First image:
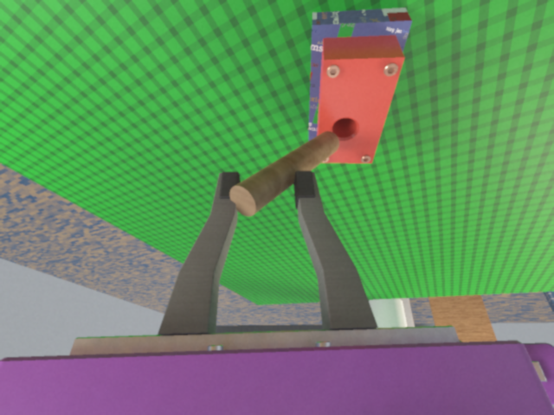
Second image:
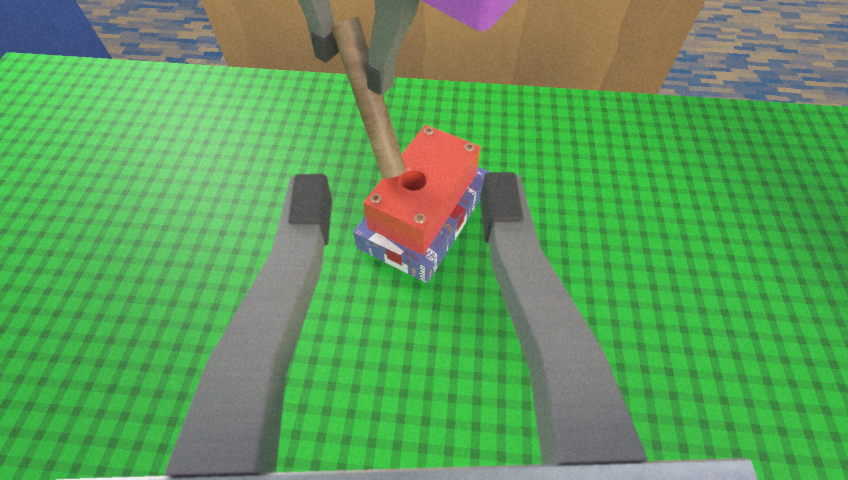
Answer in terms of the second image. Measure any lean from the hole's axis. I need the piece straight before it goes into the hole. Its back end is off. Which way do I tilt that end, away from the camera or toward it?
Toward the camera.

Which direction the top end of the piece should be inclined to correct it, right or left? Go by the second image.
It should be inclined to the right.

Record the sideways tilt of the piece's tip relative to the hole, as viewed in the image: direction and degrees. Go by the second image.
Right, 14°

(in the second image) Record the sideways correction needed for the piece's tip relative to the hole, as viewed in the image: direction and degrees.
Left, 14°

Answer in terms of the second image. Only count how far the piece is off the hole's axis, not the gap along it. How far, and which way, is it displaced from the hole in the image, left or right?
11.8 mm left
